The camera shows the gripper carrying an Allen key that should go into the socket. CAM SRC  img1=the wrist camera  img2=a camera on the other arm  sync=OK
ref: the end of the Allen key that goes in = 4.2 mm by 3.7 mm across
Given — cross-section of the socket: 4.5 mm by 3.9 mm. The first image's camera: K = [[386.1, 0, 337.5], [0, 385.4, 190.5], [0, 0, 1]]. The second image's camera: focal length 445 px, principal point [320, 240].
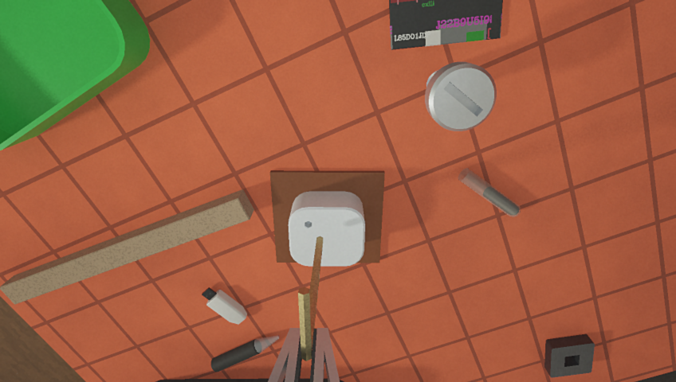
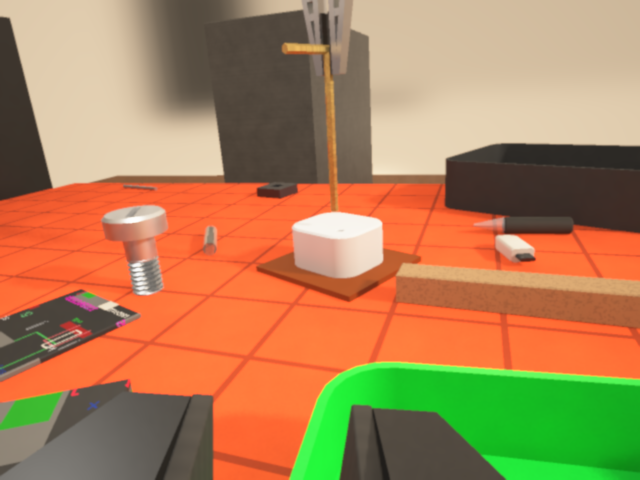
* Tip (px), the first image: [320, 239]
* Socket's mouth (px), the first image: [308, 224]
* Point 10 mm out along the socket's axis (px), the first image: [307, 233]
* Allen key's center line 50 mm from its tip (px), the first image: [312, 298]
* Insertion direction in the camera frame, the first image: [0.00, -0.41, 0.91]
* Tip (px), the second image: [334, 211]
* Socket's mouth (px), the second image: [340, 230]
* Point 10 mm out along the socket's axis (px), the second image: [339, 211]
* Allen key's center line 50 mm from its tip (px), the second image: [330, 114]
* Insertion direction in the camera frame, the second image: [0.06, 0.95, 0.31]
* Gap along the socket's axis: 8.6 mm
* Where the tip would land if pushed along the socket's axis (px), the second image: [335, 226]
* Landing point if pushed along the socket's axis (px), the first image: [320, 231]

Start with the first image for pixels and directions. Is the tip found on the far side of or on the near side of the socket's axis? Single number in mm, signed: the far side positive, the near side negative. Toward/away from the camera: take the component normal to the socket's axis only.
3.4

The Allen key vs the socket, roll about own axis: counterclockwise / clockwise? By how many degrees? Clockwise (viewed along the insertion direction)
Unclear from this view: probably between 23° clockwise and 13° counterclockwise. A closer look or another angle would help.

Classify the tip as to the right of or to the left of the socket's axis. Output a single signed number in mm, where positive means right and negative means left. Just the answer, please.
7.3

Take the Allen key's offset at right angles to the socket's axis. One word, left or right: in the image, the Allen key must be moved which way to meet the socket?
left
